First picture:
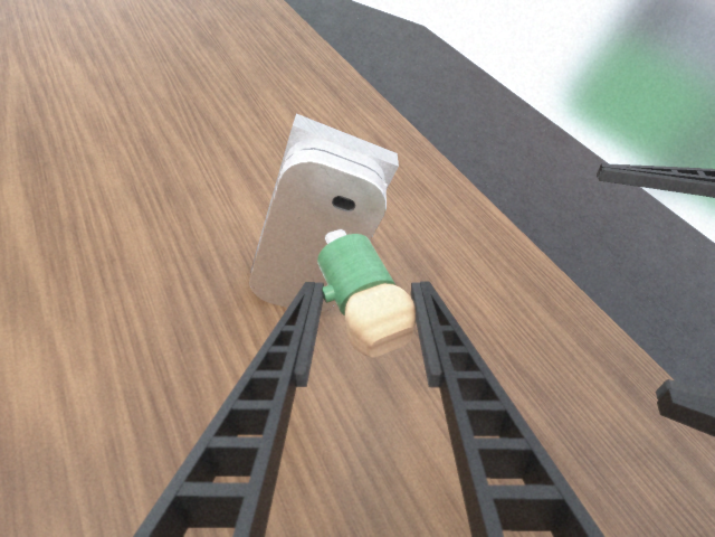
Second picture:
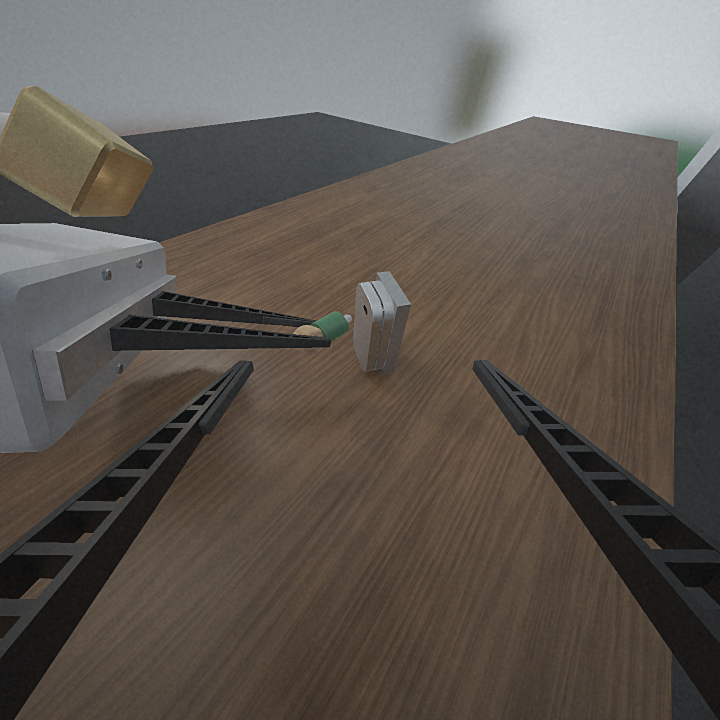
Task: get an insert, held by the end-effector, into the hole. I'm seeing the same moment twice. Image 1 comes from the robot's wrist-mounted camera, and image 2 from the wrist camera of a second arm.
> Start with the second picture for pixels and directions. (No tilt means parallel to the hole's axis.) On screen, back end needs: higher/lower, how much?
Higher, 17°
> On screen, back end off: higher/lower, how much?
Lower, 17°
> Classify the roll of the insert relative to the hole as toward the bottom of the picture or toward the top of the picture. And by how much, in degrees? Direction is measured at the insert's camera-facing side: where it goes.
up, 23°
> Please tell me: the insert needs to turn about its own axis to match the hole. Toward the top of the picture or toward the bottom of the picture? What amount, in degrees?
down, 23°
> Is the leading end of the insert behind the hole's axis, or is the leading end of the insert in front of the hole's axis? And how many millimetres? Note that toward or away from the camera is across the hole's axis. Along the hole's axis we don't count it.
behind, 3.7 mm
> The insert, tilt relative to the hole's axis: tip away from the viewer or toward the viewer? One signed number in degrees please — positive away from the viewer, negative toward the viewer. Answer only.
20
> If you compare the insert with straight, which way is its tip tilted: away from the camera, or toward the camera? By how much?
Away from the camera, 20 degrees
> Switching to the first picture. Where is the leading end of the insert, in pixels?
(334, 235)
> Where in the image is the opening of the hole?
(343, 203)
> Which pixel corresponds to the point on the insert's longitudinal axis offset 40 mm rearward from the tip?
(391, 342)
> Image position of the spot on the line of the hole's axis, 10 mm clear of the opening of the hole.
(342, 222)
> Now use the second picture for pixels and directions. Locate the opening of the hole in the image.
(365, 309)
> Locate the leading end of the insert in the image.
(349, 317)
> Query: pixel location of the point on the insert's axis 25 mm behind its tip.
(319, 334)
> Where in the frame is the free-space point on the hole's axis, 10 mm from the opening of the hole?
(351, 312)
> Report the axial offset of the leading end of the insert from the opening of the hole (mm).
11.0 mm
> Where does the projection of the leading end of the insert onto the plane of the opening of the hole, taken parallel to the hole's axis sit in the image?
(364, 314)
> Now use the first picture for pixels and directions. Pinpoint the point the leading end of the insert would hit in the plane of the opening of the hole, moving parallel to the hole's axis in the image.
(336, 214)
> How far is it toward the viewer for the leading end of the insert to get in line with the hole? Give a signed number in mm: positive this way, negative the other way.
4.4
